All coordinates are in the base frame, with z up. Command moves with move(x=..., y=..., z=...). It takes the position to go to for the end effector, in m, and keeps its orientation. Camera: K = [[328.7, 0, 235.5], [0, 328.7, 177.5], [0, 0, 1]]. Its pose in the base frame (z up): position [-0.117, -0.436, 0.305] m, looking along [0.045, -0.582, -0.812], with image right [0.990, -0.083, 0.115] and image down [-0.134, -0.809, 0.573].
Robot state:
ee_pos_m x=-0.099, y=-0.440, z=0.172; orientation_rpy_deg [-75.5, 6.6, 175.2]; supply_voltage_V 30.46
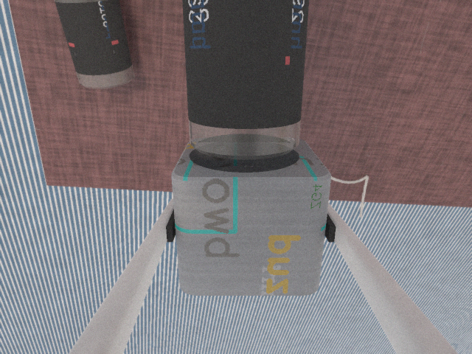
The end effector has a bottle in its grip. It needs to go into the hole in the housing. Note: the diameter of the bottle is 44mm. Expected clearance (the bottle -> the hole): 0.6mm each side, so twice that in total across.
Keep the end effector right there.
move(x=-0.099, y=-0.440, z=0.172)
